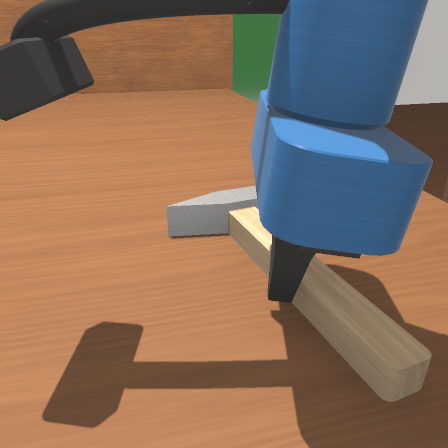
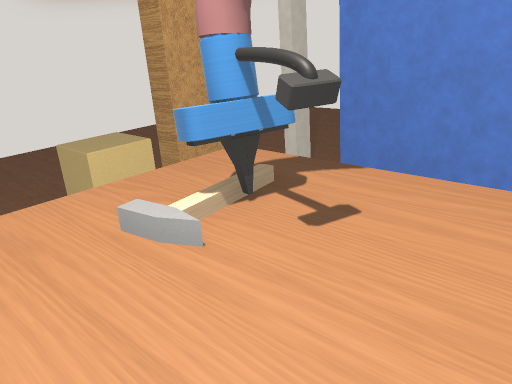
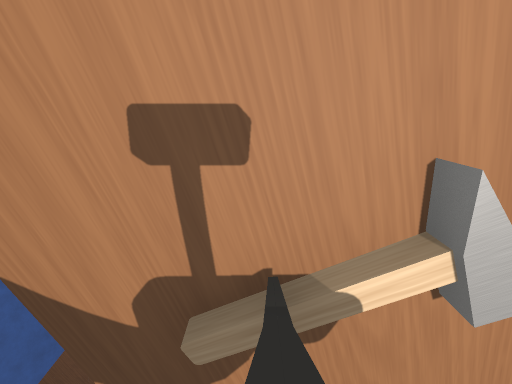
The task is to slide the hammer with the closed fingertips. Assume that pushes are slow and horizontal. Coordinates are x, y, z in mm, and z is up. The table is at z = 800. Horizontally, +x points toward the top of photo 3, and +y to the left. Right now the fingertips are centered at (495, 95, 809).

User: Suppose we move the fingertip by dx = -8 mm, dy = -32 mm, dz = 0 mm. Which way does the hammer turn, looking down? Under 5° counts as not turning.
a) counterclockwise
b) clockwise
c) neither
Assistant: a

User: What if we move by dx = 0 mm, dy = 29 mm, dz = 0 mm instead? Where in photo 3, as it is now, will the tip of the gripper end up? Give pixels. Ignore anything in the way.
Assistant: (227, 282)
